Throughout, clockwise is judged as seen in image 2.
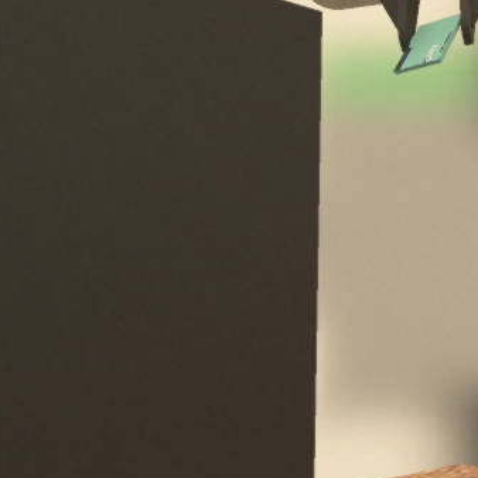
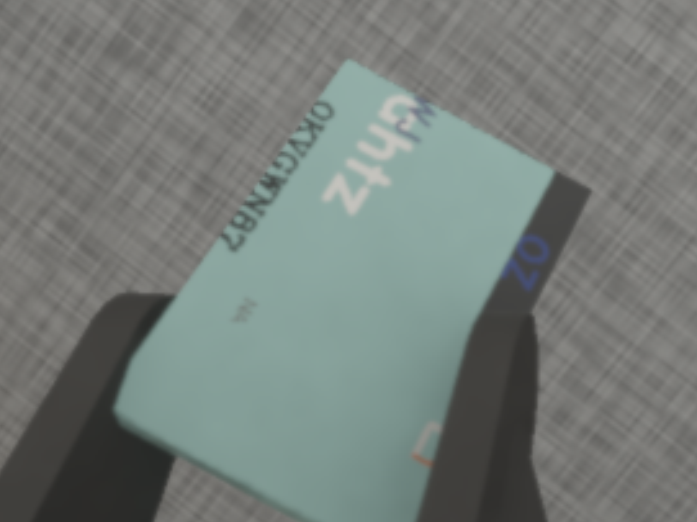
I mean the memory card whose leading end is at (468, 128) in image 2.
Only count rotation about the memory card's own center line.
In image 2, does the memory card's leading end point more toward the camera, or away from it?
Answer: Away

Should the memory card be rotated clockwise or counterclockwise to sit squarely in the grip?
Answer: Counterclockwise

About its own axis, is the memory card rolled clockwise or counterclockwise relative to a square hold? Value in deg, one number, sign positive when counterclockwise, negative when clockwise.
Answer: -20
